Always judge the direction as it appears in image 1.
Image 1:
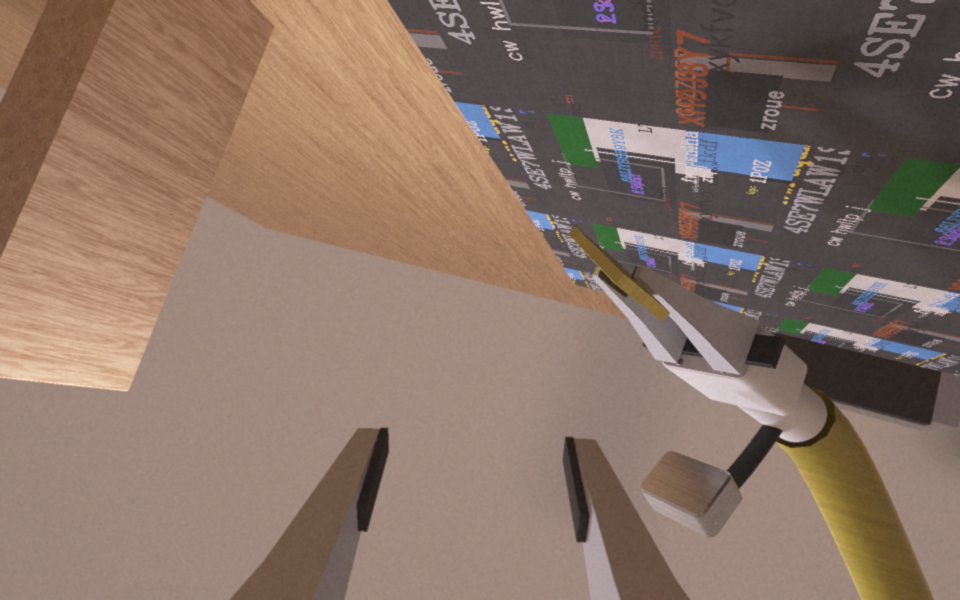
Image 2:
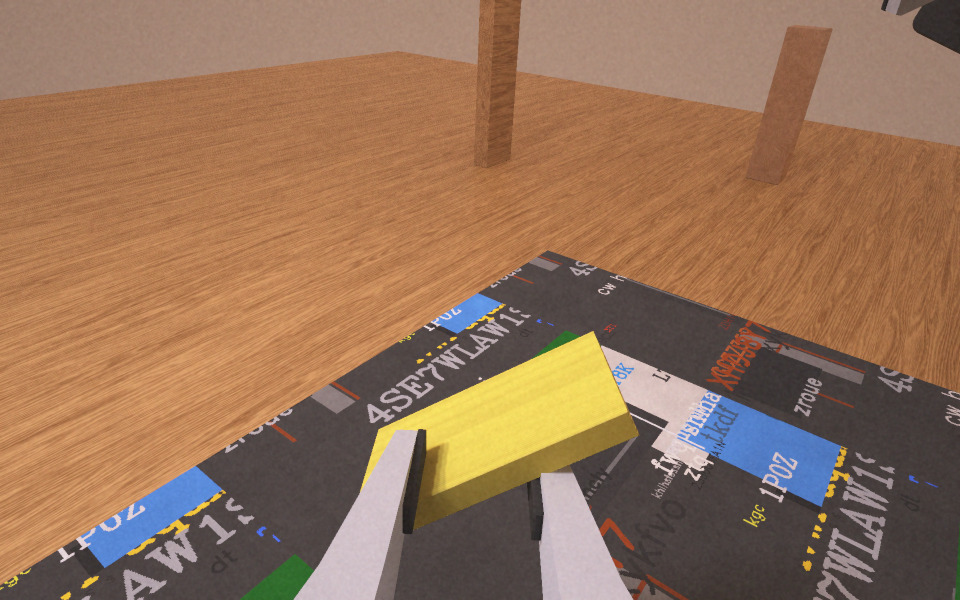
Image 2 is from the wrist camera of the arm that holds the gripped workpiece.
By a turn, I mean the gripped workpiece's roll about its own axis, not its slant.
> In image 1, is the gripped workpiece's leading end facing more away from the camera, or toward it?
Toward
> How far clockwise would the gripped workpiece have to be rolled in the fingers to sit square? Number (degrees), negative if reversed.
-30
